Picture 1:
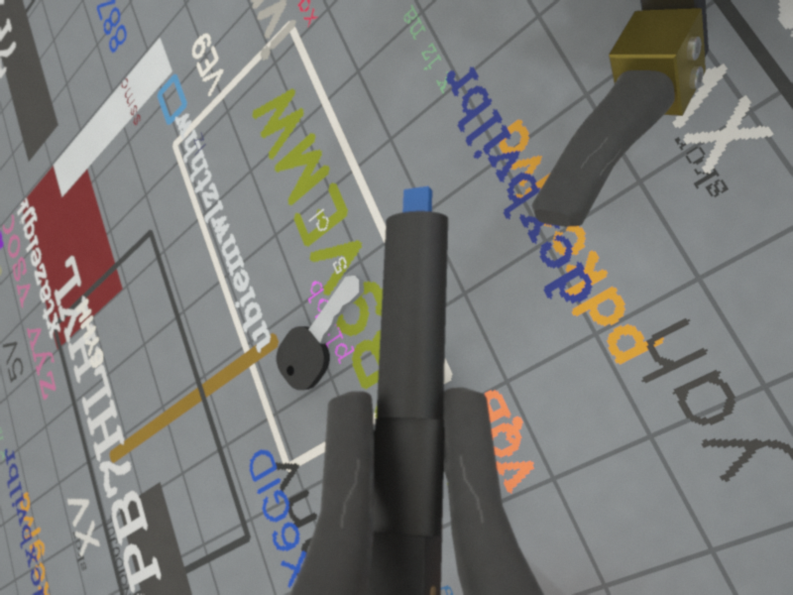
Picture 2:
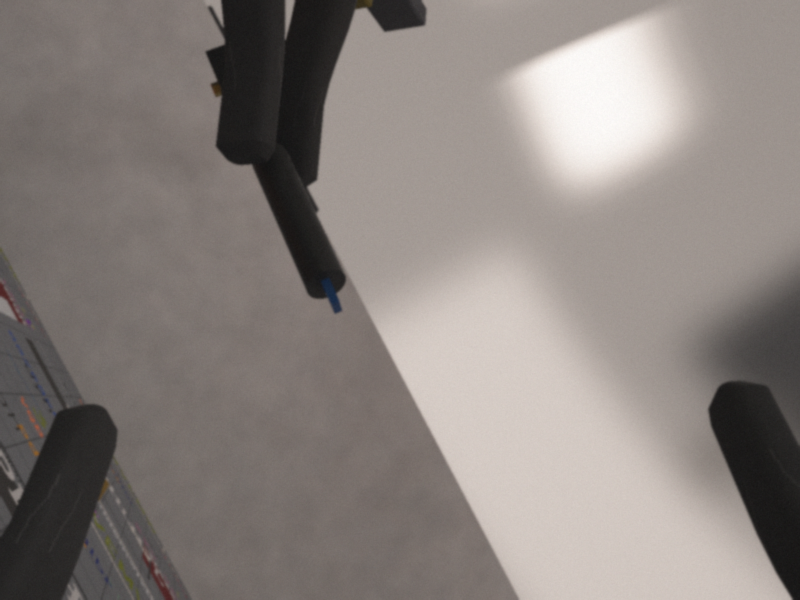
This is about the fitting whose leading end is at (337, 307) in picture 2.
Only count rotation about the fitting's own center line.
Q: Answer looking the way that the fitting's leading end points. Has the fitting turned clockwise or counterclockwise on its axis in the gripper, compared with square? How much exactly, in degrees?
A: Counterclockwise, 23 deg
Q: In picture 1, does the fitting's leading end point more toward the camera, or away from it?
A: Away
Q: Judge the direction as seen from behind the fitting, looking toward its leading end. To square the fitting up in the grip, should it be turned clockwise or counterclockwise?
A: Clockwise
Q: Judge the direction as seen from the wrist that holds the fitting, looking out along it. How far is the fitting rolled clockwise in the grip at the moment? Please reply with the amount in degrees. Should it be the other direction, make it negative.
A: -23
